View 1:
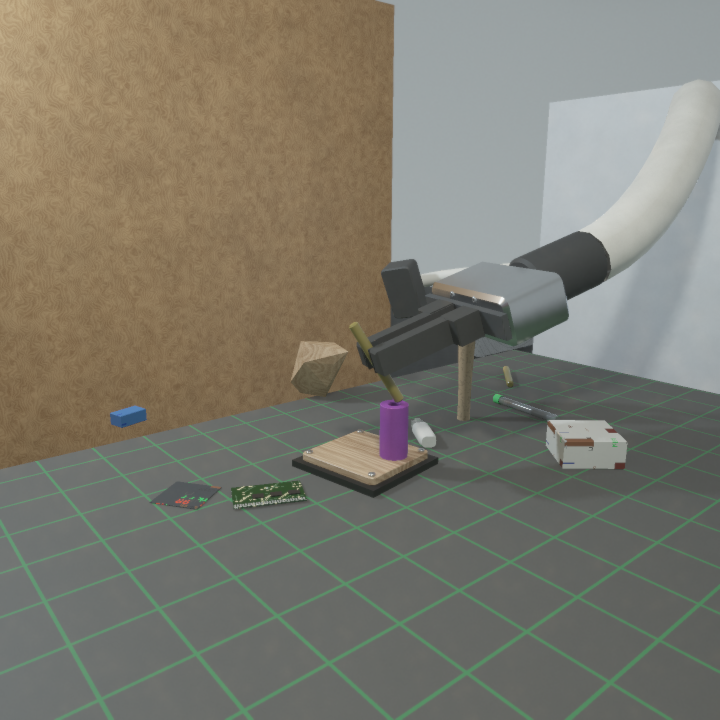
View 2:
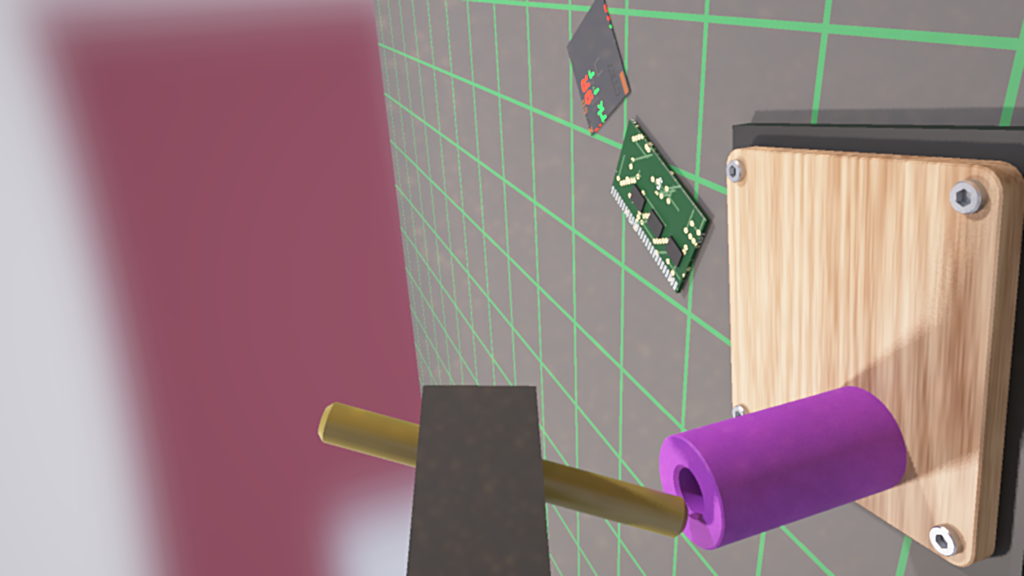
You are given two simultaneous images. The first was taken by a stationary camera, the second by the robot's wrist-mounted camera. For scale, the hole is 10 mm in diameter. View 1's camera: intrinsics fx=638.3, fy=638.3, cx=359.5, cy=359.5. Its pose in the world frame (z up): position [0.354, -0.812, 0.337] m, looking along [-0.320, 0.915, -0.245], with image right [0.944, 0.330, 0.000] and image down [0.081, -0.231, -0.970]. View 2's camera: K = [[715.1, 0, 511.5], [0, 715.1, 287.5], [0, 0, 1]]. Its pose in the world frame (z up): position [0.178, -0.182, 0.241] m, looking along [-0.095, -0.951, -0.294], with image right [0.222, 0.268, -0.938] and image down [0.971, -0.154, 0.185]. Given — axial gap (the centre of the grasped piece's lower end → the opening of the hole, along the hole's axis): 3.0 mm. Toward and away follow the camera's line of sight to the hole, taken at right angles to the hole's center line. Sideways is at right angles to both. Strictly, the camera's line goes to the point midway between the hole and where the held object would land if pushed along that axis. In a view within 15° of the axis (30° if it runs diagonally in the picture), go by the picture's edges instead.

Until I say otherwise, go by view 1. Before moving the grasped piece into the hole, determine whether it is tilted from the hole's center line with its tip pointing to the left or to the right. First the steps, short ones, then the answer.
Tip at (400, 400)
50 mm back along its center line: (369, 351)
If it were straight, that would be at (400, 342)
The difference has a component of 31.2 px to the left
At about 1.22 px/mm, that's 31.2 / 1.22 = 25.6 mm
Its rear end leans asin(25.6 / 50) = 31° that way, so its tip points to the right
Final answer: right
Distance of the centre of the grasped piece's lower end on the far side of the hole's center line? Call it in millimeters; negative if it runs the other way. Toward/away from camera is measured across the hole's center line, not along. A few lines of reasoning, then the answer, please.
View 1: tip at (400, 400), hole at (394, 403)
View 2: tip at (683, 518), hole at (688, 492)
Let g be the gap along the axis, d the offset away from view 1's camera, and s the offset to the right in view 1
s ≈ 4.7 mm
In view 1 it looks 2.8 mm out along the axis: 0.95 g + 0.31 d = 2.8
In view 2 it looks 2.8 mm out along the axis: 0.9 g - 0.44 d - 0.01 s = 2.8
Solving: g = 3.0 mm, d = -0.3 mm
Final answer: -0.3
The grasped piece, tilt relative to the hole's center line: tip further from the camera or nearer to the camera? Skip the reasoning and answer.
further
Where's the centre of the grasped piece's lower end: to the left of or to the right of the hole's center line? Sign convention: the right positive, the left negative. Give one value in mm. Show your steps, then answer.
Tip at (400, 400), hole at (394, 403)
Gap along the axis ≈ 3.0 mm
Pushed straight in, it lands at (399, 404)
Its miss has a component of 5.6 px to the right
Scale that way ≈ 1.2 px/mm
Offset = 5.6 / 1.2 = 4.7 mm
Final answer: 4.7
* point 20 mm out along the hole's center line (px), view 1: (394, 381)
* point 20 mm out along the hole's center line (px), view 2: (602, 518)
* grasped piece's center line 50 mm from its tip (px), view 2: (449, 454)
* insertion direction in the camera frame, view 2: [0.94, -0.19, 0.29]
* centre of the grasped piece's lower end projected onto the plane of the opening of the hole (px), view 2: (695, 514)
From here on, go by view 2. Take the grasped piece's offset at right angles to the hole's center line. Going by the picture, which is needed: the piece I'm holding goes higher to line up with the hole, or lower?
higher
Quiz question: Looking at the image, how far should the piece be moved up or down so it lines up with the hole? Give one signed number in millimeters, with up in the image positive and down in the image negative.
+4.7 mm
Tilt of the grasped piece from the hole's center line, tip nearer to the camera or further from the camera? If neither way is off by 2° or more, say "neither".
nearer
